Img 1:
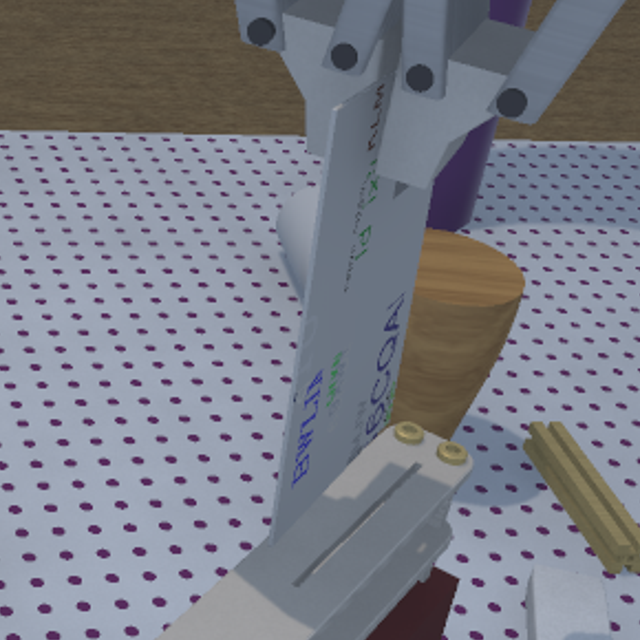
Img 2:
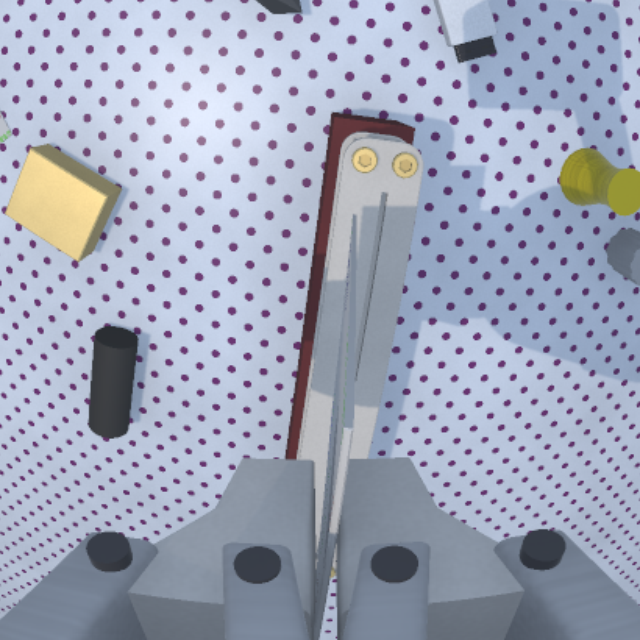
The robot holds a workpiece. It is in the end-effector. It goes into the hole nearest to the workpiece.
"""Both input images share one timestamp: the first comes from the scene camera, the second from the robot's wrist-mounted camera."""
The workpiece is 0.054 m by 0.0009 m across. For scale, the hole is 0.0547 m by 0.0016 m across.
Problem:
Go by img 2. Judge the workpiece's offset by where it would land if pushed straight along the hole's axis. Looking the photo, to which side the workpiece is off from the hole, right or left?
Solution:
Left
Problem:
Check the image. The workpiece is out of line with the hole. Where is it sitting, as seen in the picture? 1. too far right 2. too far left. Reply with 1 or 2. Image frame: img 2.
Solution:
2
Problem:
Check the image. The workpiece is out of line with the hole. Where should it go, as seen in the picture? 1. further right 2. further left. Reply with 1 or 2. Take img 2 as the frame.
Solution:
1
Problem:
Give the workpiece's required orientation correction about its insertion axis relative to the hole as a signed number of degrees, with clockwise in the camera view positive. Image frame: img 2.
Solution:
3°
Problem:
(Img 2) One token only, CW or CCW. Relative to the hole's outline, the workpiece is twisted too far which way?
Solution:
CCW
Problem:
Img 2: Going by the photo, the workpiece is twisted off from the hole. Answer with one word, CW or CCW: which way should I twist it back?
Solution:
CW
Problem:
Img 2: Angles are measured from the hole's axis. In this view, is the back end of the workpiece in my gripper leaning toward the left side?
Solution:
Yes
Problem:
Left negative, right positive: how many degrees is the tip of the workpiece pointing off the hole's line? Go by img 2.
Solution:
4°
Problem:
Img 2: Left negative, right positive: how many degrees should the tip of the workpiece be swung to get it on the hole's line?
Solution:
-4°
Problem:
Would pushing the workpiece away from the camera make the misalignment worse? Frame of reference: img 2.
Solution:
Yes
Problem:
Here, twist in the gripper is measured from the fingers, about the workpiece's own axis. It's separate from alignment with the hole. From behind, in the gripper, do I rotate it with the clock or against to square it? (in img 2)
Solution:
against
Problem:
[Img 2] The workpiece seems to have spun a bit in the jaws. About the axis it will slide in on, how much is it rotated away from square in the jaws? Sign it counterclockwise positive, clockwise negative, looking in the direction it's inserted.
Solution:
-5°
